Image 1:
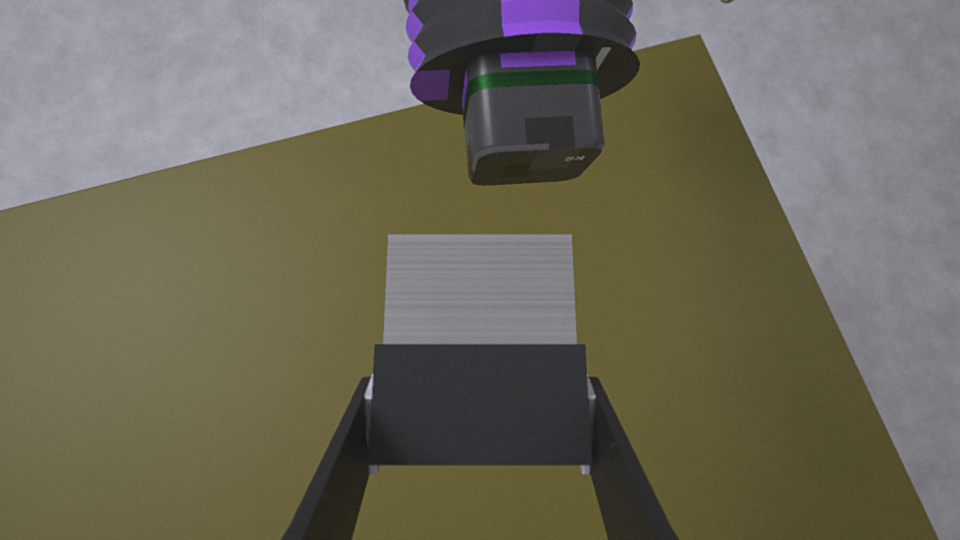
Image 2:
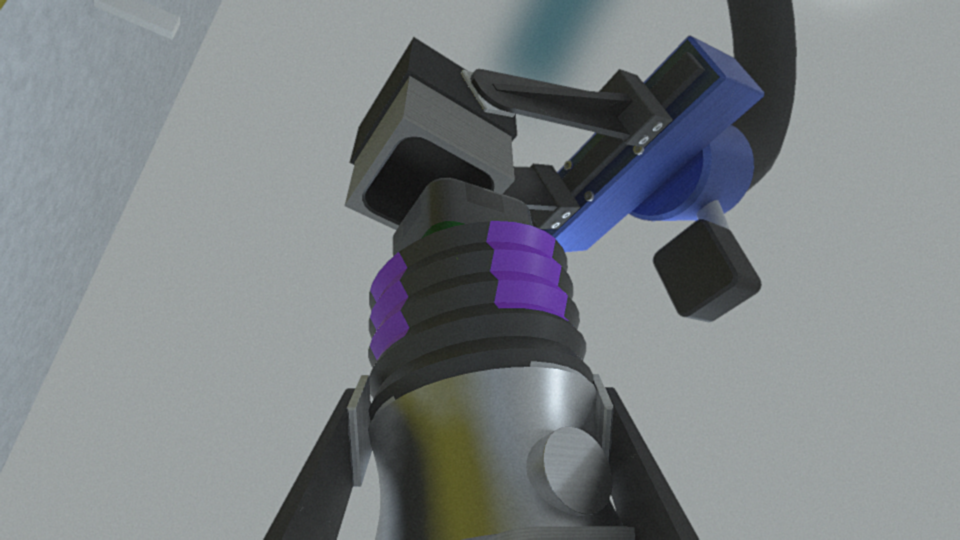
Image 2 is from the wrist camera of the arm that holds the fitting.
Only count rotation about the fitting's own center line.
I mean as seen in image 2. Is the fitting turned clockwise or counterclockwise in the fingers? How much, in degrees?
clockwise, 30.3°

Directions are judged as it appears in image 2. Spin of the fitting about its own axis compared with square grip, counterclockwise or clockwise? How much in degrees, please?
clockwise, 30.3°

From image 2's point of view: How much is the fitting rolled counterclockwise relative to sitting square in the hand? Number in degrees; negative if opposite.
-30.3

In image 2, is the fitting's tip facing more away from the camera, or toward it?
away
